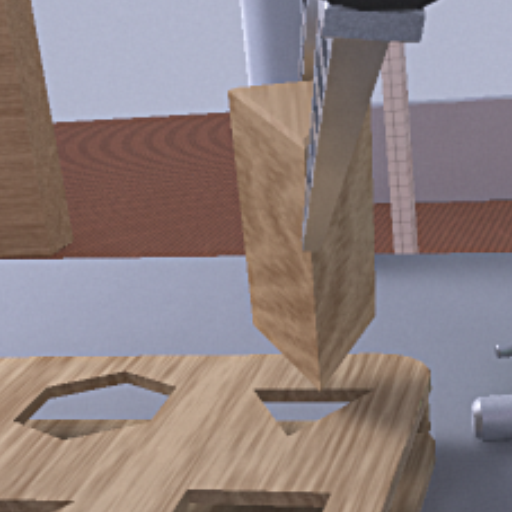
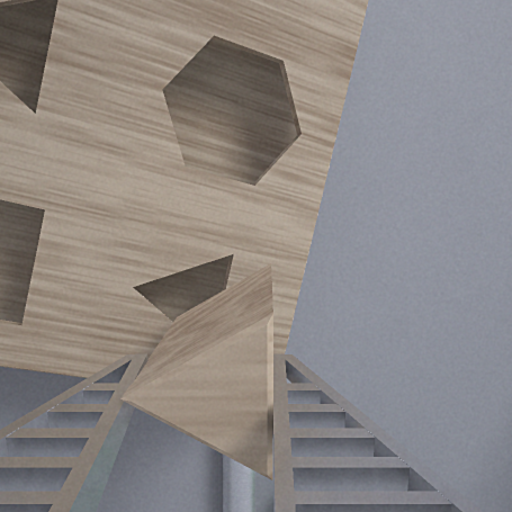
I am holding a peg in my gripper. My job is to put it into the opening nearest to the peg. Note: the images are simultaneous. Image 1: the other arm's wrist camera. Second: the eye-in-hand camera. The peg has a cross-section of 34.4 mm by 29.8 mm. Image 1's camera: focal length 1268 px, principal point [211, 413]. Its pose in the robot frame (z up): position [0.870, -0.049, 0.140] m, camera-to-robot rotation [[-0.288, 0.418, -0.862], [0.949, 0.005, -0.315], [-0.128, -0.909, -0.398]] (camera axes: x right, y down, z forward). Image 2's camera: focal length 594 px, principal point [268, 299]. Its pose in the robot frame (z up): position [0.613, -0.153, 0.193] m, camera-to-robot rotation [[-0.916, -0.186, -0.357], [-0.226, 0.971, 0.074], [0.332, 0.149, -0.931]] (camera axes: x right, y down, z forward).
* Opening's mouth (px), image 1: [305, 404]
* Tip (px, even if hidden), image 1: [316, 346]
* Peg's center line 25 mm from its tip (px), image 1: [311, 273]
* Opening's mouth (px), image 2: [193, 299]
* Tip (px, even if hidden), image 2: [240, 316]
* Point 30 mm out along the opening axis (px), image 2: [216, 314]
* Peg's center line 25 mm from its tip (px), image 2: [235, 335]
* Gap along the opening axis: 11.6 mm
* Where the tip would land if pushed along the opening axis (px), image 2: [230, 310]
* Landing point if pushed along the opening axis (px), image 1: [320, 384]
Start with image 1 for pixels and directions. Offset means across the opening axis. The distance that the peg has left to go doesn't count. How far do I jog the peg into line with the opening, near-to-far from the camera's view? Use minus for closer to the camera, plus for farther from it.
-12.3 mm
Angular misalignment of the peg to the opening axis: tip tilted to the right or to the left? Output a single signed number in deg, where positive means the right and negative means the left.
-1
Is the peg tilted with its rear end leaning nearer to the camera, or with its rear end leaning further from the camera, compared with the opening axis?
Nearer
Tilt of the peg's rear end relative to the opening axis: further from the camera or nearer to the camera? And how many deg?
19 degrees nearer
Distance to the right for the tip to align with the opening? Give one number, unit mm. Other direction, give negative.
-4.7
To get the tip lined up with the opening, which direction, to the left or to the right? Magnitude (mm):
4.7 mm left
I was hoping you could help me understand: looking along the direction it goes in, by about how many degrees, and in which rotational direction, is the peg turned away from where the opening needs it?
14° counterclockwise
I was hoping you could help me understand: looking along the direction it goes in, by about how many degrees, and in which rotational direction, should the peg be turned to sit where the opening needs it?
14° clockwise
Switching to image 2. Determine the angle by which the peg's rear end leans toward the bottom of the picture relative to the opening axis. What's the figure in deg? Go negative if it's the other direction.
2
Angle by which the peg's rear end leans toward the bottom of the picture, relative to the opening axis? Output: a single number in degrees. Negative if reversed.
2
